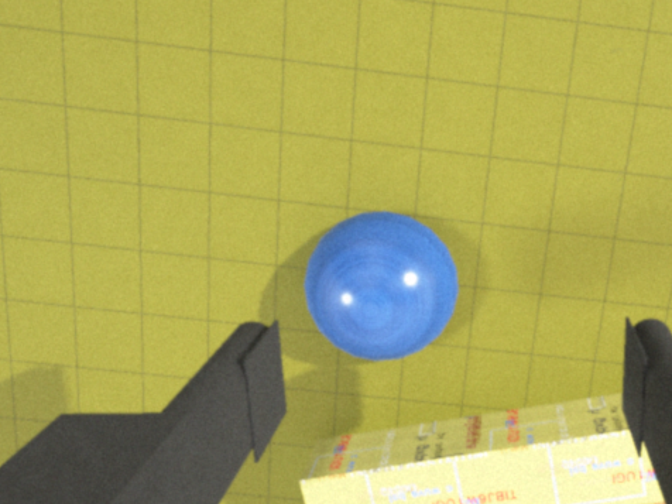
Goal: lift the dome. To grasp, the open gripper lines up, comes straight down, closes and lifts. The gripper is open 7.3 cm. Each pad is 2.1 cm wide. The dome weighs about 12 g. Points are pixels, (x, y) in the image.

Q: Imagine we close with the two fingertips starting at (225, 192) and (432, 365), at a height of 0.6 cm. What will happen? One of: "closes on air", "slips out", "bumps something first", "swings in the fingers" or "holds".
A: holds
